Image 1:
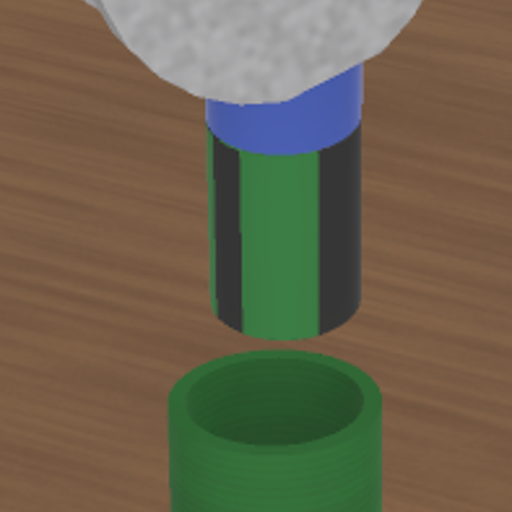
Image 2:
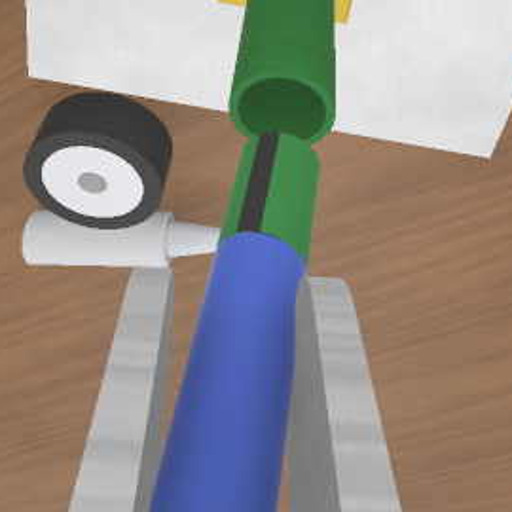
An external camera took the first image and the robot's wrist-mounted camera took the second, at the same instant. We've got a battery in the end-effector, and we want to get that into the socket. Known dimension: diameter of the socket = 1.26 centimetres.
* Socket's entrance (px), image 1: (274, 401)
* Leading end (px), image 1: (285, 302)
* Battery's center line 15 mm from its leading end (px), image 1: (283, 117)
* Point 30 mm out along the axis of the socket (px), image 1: (269, 9)
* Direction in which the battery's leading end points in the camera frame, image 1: [0.08, 0.79, 0.61]
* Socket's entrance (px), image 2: (281, 111)
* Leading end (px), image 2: (280, 160)
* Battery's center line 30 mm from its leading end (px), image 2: (232, 410)
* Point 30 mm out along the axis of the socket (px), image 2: (263, 331)
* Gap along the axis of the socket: 7.5 mm
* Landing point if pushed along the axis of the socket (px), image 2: (284, 117)
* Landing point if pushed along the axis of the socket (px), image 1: (286, 395)
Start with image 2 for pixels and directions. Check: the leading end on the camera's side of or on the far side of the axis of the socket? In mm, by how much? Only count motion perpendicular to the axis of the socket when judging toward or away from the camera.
Far side, 1.1 mm
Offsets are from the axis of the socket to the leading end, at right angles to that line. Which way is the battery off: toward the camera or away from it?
Away from the camera, 1.1 mm.
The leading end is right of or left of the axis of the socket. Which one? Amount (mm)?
Right, 0.4 mm
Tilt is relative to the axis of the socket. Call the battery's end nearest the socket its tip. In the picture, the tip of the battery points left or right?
right
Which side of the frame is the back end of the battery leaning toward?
Left
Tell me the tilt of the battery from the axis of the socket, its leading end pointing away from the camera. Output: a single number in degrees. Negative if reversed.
2
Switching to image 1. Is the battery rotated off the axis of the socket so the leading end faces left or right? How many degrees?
0 deg
